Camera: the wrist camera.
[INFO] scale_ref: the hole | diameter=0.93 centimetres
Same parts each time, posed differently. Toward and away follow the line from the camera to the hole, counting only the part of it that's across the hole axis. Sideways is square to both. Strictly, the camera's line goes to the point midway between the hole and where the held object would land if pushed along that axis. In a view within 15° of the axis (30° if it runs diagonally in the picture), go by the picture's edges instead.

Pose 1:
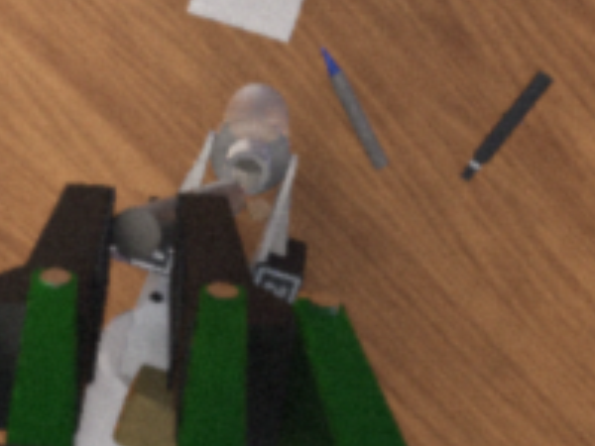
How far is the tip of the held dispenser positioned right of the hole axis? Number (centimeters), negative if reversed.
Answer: 0.0

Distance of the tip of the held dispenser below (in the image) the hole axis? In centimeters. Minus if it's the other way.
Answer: 0.3

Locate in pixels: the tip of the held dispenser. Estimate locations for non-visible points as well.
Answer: (243, 192)

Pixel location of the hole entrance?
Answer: (246, 172)

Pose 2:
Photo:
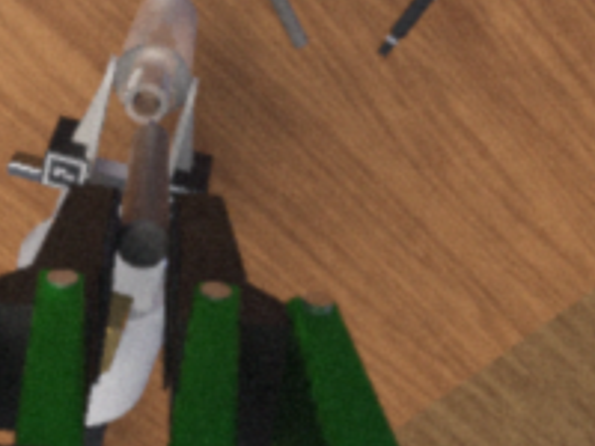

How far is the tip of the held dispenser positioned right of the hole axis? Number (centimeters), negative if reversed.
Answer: 0.3

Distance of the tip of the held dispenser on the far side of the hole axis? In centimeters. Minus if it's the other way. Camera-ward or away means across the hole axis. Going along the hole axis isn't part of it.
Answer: -0.2

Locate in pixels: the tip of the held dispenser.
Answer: (152, 122)

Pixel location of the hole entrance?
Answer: (145, 104)

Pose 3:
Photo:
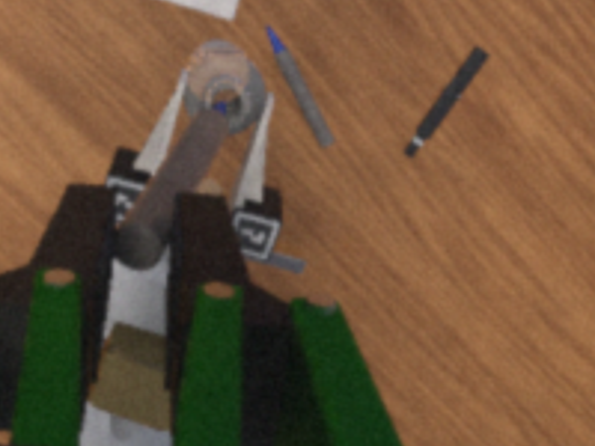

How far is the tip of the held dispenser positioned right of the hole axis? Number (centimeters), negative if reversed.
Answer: -0.1

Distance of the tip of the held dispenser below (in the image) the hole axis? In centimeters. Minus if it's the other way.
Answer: -0.1

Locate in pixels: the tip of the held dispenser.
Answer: (223, 103)

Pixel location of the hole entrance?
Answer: (227, 104)

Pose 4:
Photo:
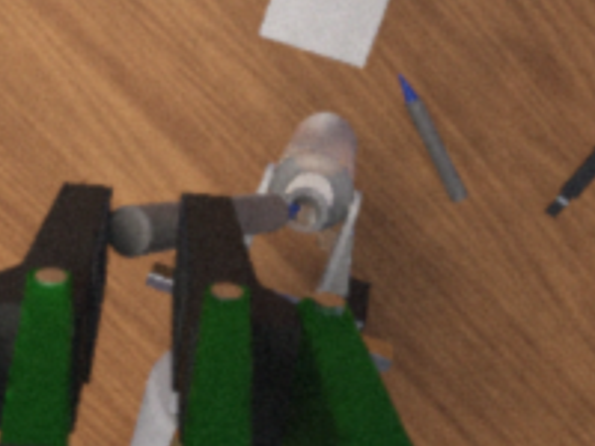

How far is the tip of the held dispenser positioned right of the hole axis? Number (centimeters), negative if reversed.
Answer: -0.2

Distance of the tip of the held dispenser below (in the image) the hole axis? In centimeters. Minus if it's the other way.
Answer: -0.1

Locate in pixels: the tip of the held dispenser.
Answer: (298, 208)

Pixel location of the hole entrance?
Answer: (305, 210)

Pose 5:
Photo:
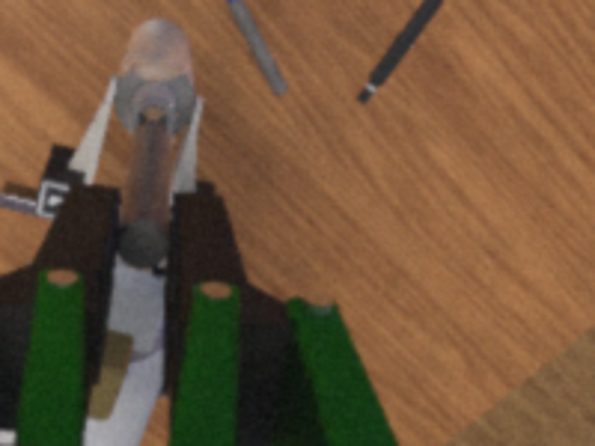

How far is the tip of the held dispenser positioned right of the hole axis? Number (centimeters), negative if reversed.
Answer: 0.0

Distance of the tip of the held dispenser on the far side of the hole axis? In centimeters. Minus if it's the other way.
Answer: 0.0

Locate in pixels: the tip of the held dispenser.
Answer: (152, 122)

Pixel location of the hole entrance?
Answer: (152, 120)

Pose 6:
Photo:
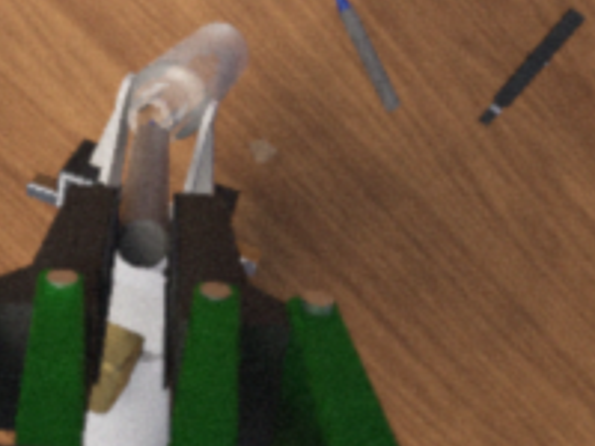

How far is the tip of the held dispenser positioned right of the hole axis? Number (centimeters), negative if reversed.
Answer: 0.2

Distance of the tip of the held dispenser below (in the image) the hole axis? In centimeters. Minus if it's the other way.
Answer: 0.0

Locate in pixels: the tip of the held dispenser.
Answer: (152, 122)

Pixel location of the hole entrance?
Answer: (149, 119)

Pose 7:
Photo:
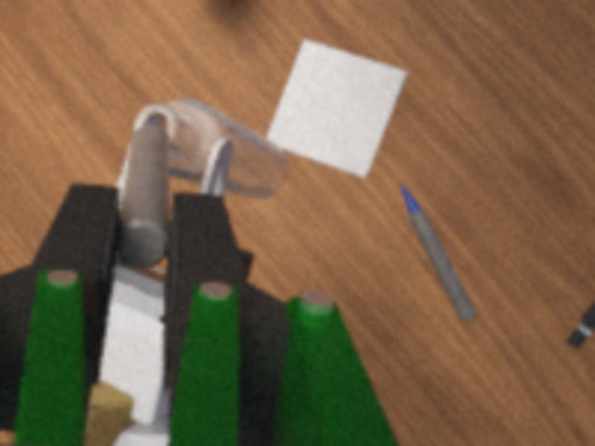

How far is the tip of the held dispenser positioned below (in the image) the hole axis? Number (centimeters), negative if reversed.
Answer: -0.1

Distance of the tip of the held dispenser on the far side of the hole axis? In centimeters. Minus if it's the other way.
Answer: -0.2

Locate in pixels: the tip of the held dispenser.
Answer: (152, 122)

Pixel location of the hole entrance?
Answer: (154, 126)
